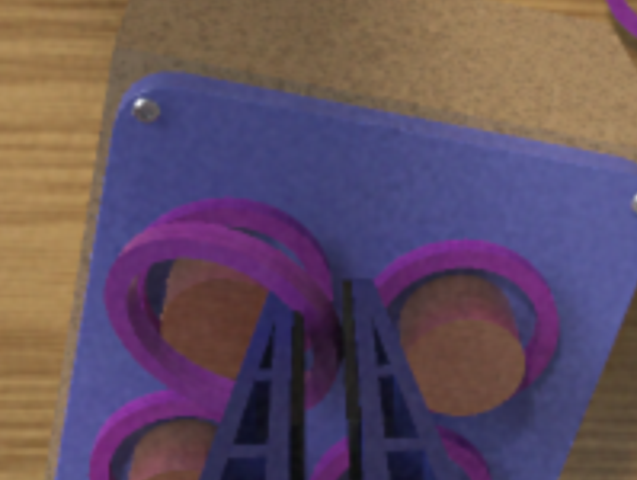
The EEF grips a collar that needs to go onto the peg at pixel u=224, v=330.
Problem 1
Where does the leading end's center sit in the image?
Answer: (228, 315)
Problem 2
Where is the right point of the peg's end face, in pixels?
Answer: (287, 335)
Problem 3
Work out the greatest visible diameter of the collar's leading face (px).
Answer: 246 px
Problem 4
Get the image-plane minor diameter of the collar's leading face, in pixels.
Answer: 154 px
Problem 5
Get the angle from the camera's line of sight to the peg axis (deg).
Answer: 37 degrees
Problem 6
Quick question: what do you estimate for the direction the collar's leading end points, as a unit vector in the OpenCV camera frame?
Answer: [0.29, -0.58, 0.77]
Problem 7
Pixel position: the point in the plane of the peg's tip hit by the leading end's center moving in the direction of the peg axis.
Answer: (235, 247)
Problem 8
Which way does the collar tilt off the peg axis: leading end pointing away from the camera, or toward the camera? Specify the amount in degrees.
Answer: Toward, 13 degrees
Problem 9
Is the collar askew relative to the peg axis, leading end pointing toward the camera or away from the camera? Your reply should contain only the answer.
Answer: Toward
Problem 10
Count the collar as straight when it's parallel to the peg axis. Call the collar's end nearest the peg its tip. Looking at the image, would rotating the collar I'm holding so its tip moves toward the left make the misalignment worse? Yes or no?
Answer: No
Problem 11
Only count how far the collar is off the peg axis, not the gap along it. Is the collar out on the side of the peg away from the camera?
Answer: No
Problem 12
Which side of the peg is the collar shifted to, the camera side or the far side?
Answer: The camera side, 18.7 mm.
